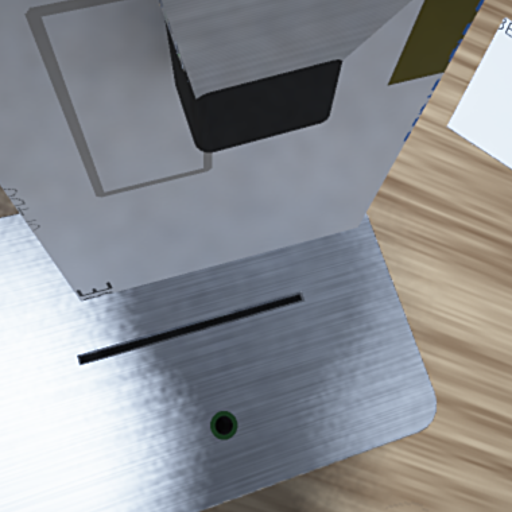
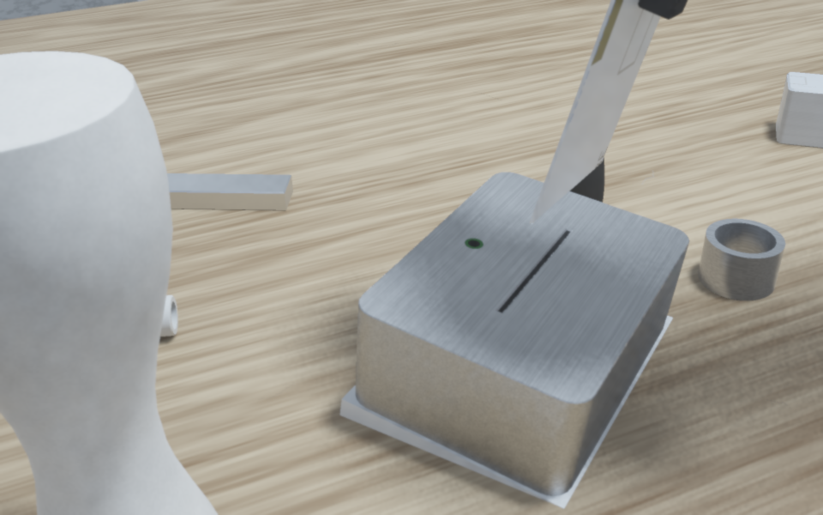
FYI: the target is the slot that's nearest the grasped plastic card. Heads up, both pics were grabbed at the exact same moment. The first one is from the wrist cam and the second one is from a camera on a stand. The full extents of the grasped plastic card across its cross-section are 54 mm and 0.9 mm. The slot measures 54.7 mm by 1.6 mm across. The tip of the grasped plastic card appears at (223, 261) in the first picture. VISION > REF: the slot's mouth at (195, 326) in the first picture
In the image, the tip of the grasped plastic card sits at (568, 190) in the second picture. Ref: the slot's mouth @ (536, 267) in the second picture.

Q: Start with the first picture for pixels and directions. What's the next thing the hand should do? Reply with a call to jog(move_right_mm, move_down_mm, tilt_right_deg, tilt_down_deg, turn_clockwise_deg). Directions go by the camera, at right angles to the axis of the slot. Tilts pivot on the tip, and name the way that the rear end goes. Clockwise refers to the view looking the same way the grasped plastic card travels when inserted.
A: jog(-1.6, 7.4, 7, 6, -1)
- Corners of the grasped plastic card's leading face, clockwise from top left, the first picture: (87, 295), (349, 225), (351, 229), (88, 299)
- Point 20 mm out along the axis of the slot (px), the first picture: (205, 312)
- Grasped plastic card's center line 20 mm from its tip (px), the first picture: (225, 217)
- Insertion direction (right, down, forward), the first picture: [-0.15, 0.30, 0.94]
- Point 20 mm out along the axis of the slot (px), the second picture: (546, 216)
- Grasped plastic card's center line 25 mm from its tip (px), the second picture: (597, 115)
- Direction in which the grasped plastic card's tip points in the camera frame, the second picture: [-0.22, 0.80, 0.56]
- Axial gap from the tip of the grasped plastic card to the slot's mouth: 34 mm
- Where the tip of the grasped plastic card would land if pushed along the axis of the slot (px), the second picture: (550, 280)
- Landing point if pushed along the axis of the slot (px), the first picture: (202, 296)

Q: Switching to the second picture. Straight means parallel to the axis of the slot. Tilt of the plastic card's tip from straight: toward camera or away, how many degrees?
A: Toward, 3°

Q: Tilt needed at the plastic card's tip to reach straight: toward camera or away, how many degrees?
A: Away, 3°

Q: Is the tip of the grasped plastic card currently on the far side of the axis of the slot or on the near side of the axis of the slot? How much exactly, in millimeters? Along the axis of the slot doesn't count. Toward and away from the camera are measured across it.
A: Near side, 6 mm

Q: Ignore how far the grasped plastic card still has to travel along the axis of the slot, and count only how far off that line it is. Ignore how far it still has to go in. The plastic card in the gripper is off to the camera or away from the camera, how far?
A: To the camera, 6 mm.
